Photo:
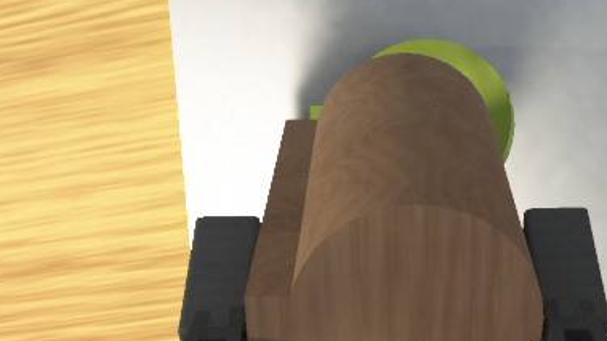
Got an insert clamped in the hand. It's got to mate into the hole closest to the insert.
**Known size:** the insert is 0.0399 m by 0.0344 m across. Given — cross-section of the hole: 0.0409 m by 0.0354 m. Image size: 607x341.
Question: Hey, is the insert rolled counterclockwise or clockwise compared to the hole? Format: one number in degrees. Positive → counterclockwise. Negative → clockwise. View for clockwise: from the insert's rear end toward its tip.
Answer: 0.0

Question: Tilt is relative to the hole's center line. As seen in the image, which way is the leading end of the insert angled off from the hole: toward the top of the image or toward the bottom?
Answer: top

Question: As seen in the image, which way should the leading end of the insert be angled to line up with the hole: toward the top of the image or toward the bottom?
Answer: bottom

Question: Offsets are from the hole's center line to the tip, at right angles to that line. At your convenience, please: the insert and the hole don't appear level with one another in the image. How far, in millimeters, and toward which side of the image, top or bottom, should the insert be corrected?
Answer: Toward the top, 1 mm

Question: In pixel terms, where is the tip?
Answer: (404, 138)

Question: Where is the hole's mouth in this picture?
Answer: (426, 127)

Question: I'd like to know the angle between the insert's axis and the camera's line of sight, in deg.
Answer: 20.0°

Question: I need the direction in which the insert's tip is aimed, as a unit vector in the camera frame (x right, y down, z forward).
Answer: [-0.03, -0.40, 0.91]

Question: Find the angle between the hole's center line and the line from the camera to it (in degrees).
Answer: 14.6°

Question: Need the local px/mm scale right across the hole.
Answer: 5.0

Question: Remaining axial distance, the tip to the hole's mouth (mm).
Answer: Unclear when looking along the axis: probably 0 to 22 mm. A look from the side would settle it.

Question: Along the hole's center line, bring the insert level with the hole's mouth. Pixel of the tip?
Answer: (403, 131)
